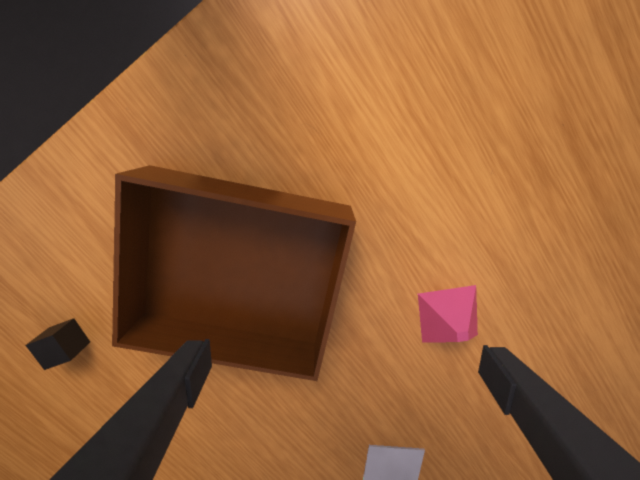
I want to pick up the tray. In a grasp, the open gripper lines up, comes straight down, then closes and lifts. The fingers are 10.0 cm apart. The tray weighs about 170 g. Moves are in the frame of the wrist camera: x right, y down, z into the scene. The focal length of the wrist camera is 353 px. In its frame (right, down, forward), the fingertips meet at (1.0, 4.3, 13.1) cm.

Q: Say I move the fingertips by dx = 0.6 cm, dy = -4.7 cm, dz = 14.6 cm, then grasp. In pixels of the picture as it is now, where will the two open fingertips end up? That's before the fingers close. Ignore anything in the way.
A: (276, 233) and (403, 236)

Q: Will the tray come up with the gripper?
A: Yes
